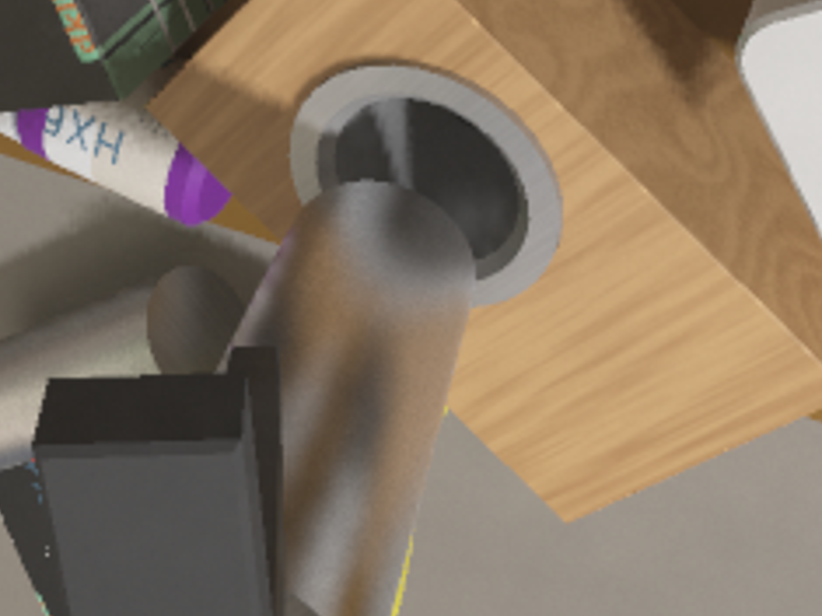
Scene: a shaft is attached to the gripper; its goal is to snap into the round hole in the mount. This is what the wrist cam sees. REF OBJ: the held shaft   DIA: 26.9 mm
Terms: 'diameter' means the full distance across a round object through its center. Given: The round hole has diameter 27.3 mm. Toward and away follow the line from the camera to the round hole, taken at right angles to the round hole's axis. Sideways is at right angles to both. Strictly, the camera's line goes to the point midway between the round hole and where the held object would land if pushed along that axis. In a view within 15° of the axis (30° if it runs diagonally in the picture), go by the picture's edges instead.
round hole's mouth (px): [418, 191]
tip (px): [378, 267]
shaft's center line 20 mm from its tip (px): [346, 351]
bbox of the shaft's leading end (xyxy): [285, 181, 475, 350]
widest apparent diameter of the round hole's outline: 201 px
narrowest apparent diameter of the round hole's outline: 146 px
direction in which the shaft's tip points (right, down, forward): [0.26, -0.35, 0.90]
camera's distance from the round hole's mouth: 19.7 cm
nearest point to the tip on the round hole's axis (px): [401, 217]
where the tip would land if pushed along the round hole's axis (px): [396, 241]
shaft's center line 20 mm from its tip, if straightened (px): [316, 363]
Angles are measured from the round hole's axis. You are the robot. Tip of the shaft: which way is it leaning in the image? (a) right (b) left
b
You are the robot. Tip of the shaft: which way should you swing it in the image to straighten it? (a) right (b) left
a
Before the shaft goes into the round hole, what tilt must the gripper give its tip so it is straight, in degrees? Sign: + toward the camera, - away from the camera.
+13°
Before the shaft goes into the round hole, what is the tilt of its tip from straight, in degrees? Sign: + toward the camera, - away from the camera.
-13°
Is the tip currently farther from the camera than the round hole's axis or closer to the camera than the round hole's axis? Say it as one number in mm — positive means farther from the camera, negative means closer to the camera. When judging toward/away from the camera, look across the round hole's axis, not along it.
10.4
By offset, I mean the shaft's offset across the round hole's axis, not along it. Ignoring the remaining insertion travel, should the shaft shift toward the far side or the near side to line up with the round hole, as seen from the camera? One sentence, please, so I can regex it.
It should shift toward the near side.
